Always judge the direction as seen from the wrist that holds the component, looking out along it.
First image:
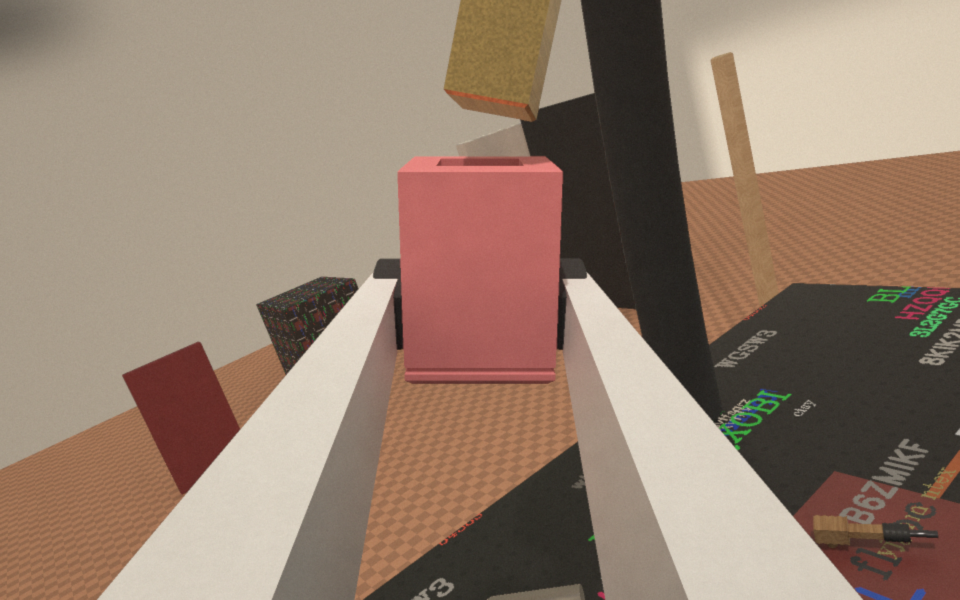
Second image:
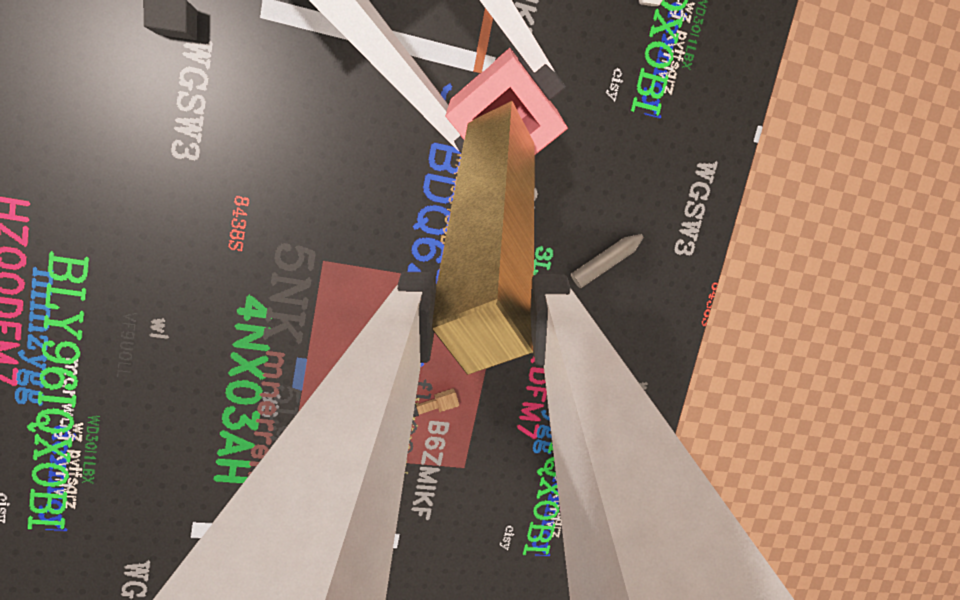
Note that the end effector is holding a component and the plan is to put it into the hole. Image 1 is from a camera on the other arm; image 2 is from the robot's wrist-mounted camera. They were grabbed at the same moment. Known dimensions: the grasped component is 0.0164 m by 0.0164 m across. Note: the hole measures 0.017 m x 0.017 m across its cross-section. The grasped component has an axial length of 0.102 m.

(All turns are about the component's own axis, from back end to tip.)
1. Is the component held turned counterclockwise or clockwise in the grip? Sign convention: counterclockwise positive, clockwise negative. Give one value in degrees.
29.6
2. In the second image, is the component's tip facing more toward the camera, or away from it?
away
